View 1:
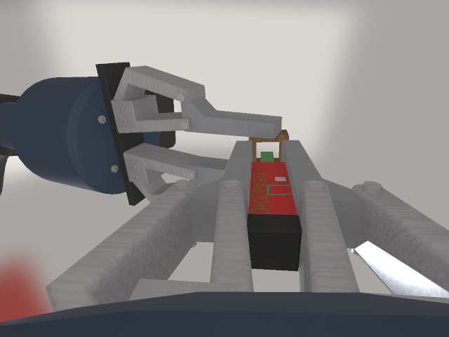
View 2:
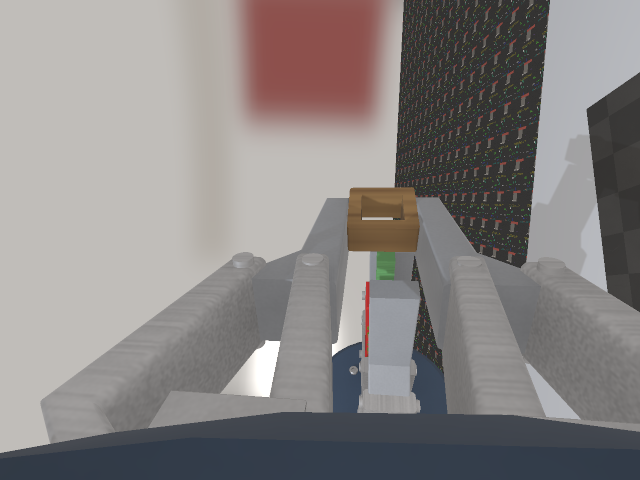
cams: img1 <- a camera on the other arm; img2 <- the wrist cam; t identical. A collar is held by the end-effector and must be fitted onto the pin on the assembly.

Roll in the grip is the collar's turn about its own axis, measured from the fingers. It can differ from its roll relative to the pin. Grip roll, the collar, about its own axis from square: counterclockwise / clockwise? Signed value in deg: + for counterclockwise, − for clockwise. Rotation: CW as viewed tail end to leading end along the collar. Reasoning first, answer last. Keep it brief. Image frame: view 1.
Across its leading end, its midline runs from (248, 153) to (288, 153)
Square in the fingers, that would run from (248, 153) to (288, 153)
So it's rolled about 0°
Answer: 0
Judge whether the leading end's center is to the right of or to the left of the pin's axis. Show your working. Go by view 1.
Leading end at (268, 153), pin at (266, 157)
Gap along the axis ≈ 10.2 mm
Pushed straight on, it lands at (269, 160)
Its miss has a component of 2.1 px right
Scale that way ≈ 2.0 px/mm
Offset = 2.1 / 2.0 = 1.0 mm
Answer: Right
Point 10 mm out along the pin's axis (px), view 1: (266, 150)
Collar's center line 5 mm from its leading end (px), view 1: (268, 150)
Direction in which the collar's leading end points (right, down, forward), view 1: [-0.12, 0.41, -0.90]
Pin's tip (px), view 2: (386, 254)
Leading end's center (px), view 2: (381, 230)
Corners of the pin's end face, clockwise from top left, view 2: (376, 248), (394, 248), (395, 261), (377, 261)
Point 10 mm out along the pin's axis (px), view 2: (387, 233)
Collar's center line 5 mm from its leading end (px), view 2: (381, 218)
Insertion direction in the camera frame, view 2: [0.08, 0.74, 0.67]
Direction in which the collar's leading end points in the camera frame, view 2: [0.08, 0.74, 0.67]
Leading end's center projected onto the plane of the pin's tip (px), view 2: (380, 252)
